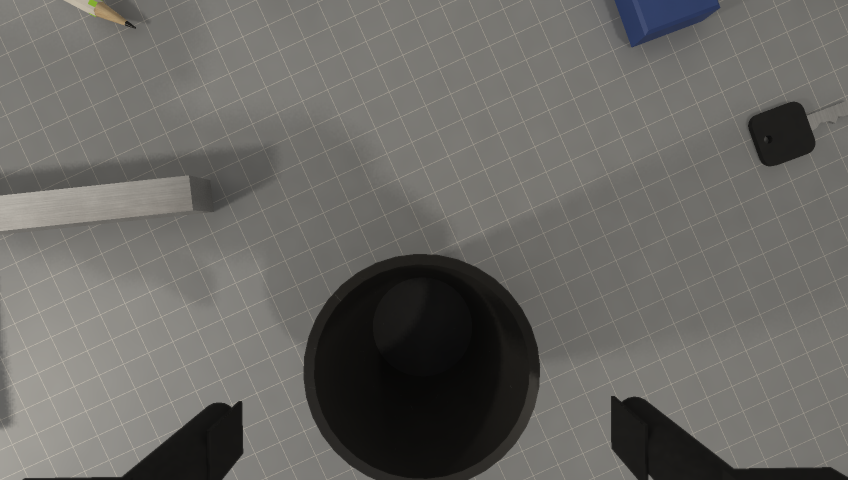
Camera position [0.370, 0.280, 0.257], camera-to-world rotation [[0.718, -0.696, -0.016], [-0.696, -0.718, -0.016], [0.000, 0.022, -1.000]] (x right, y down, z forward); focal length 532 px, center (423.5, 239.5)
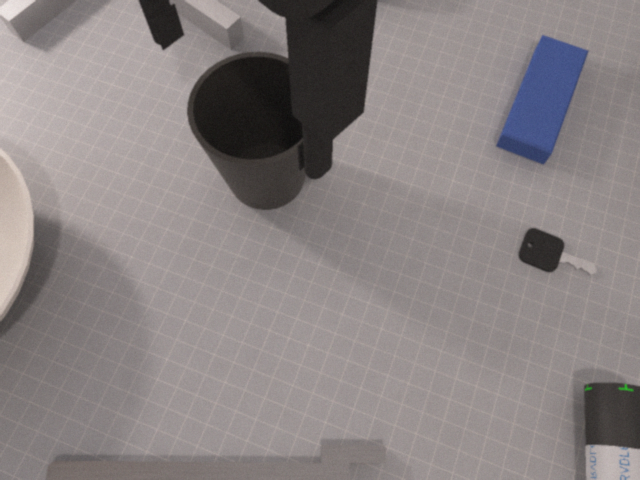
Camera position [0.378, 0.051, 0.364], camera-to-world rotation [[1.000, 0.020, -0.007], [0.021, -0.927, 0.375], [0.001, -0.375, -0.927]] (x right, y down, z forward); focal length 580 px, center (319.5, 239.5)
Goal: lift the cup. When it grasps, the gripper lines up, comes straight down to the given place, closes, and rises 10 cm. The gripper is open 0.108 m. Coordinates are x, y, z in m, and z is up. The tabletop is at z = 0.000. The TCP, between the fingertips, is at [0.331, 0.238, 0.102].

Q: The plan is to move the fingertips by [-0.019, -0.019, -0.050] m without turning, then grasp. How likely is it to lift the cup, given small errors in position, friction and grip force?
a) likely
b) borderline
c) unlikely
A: c

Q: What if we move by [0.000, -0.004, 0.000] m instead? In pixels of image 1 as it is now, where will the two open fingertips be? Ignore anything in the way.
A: [253, 437] and [621, 432]

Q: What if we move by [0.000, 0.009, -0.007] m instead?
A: [229, 396] and [581, 391]

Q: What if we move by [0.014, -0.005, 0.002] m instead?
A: [288, 408] and [660, 403]

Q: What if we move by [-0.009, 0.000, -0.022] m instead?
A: [247, 420] and [568, 415]

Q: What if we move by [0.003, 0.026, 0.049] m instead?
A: [84, 415] and [620, 407]

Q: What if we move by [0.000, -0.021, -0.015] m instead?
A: [304, 456] and [640, 452]
